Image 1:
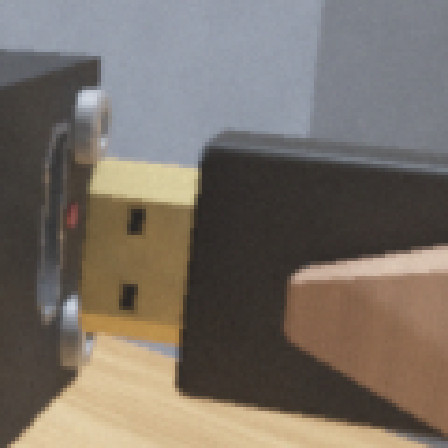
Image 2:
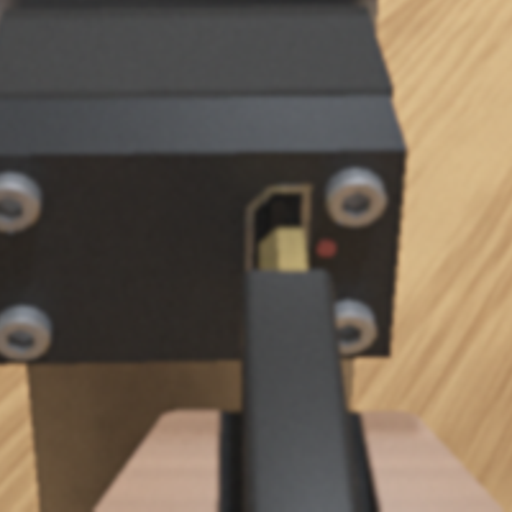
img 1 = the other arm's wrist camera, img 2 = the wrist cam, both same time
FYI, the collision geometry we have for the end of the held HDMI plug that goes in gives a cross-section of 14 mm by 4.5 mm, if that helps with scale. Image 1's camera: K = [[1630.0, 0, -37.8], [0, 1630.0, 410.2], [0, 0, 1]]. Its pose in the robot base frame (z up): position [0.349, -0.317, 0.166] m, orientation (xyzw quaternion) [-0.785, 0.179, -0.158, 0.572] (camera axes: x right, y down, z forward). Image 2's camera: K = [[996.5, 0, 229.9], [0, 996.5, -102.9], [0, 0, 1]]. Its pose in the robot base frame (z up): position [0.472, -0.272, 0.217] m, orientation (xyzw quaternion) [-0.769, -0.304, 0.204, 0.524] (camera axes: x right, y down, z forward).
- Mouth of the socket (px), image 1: [52, 225]
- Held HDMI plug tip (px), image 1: [88, 247]
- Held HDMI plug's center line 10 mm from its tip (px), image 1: [209, 263]
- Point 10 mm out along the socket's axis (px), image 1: [173, 237]
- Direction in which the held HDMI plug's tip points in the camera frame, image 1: [-0.94, -0.16, 0.30]
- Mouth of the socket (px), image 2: [276, 247]
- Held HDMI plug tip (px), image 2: [280, 278]
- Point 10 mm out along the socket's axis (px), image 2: [284, 316]
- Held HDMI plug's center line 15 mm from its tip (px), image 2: [287, 397]
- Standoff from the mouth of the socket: 3.1 mm
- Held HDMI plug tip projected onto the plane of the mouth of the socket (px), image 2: [278, 258]
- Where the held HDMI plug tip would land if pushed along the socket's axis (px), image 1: [52, 243]
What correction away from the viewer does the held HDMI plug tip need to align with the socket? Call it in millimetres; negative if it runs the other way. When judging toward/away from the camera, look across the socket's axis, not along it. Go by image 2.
-1.5
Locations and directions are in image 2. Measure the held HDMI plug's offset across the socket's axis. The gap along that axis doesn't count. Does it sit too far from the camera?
Yes.
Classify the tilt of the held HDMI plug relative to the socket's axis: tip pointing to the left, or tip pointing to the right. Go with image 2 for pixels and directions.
Right
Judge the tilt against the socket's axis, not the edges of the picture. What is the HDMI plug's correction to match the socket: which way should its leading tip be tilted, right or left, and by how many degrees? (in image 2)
Left, 2 degrees
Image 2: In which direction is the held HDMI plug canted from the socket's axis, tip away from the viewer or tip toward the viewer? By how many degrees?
Toward, 1°
